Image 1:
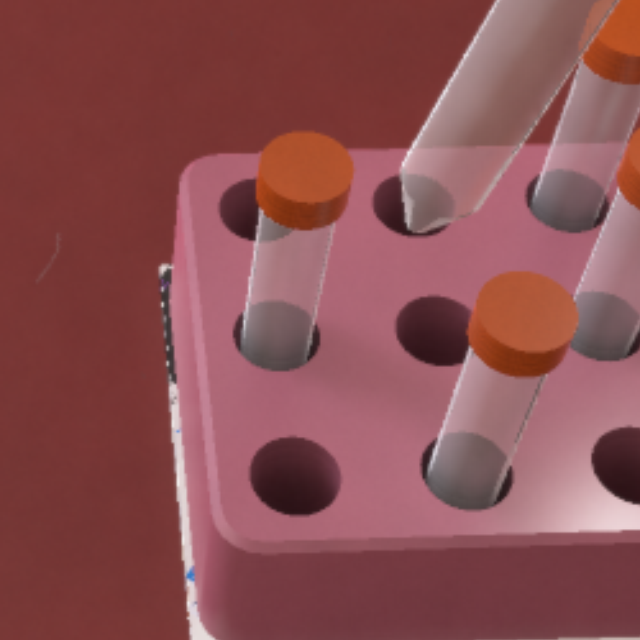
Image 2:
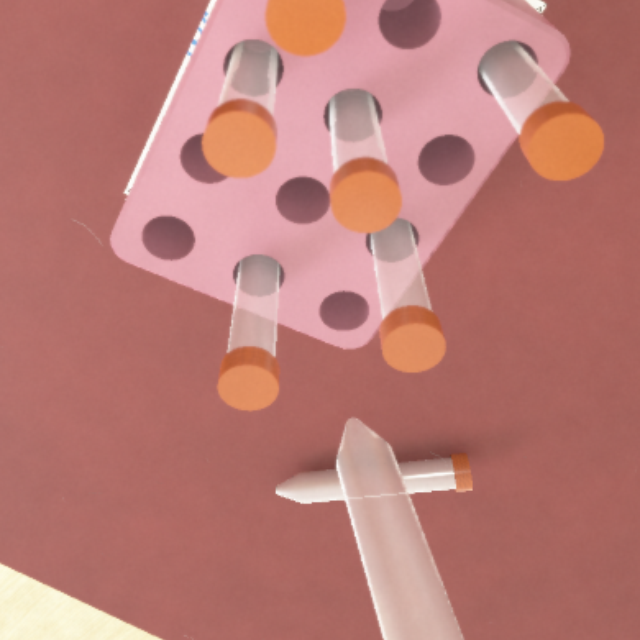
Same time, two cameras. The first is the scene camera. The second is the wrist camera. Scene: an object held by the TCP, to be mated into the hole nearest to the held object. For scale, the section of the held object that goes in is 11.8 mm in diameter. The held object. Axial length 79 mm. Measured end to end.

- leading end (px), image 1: x=416, y=224
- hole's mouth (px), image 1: x=295, y=475
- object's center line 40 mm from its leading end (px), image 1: x=531, y=40
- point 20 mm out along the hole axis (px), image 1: x=309, y=408
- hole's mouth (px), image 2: x=344, y=311
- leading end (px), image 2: x=352, y=423
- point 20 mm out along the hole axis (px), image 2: x=348, y=358
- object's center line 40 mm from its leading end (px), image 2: x=407, y=591
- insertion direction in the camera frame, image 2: [0.01, -0.47, 0.88]
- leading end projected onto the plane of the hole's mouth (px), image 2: x=341, y=273
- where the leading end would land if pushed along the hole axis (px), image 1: x=359, y=435

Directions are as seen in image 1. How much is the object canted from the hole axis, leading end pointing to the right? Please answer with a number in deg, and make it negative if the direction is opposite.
-10.4

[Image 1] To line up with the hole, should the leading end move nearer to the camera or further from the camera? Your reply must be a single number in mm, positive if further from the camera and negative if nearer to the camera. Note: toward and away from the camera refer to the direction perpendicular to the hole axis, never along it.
-10.6

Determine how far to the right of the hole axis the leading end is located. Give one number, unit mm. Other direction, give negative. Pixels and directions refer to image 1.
8.5

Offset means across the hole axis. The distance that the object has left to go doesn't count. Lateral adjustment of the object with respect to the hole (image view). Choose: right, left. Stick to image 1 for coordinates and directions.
Left

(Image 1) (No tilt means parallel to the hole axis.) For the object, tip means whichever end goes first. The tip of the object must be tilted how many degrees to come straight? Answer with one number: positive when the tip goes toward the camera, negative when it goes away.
+2.9°

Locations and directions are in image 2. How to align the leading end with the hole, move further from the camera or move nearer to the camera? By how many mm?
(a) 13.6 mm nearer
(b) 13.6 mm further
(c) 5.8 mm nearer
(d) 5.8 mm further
b

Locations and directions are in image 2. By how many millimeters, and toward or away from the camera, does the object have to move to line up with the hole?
13.6 mm away from the camera.
